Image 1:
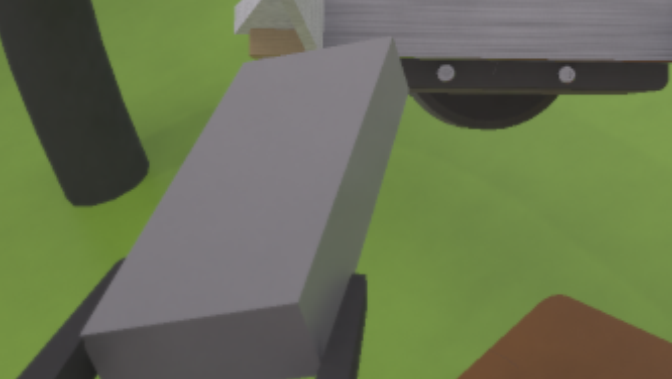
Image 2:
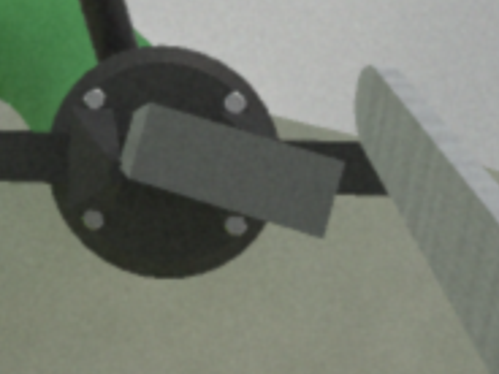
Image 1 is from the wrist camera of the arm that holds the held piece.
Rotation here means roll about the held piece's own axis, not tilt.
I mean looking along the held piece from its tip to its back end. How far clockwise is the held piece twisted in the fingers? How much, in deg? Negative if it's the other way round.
16
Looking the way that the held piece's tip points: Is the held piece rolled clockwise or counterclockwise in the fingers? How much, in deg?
Counterclockwise, 16°
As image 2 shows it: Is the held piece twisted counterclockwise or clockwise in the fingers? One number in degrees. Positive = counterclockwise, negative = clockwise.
-16
